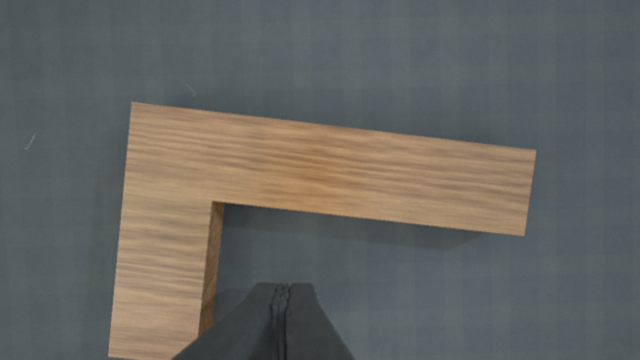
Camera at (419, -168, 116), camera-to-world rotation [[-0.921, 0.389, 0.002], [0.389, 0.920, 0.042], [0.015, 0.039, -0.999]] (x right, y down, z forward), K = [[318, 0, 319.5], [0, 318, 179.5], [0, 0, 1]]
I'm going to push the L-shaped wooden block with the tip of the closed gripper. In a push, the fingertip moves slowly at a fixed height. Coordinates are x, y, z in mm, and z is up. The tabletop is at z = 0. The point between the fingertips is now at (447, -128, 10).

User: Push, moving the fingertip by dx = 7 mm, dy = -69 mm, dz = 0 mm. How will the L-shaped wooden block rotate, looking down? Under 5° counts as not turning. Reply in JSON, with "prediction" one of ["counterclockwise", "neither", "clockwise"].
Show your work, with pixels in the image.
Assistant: The push goes from (284, 309) to (182, 129).
In the image, it goes mostly up.
The center of mass is at (282, 200).
The push's line passes left of the center of mass.
Pushing up, left of the center of mass, turns it clockwise.
Answer: {"prediction": "clockwise"}

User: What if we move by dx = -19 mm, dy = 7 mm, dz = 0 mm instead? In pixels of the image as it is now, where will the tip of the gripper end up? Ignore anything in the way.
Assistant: (342, 306)

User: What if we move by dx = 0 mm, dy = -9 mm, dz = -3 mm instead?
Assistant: (274, 282)

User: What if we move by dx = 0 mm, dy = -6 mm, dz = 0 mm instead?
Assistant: (277, 294)
